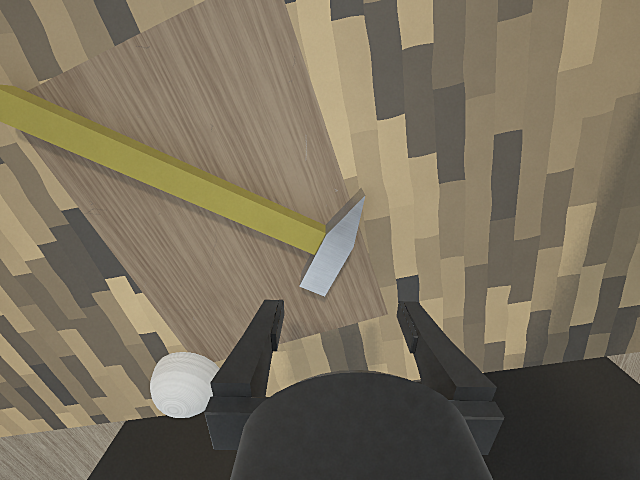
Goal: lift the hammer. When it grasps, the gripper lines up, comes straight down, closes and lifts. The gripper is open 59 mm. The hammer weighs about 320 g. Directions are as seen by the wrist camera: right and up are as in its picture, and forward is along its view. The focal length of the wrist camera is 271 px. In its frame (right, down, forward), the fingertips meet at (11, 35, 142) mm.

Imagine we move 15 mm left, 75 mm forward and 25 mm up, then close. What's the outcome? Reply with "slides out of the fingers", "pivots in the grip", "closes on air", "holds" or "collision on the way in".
holds
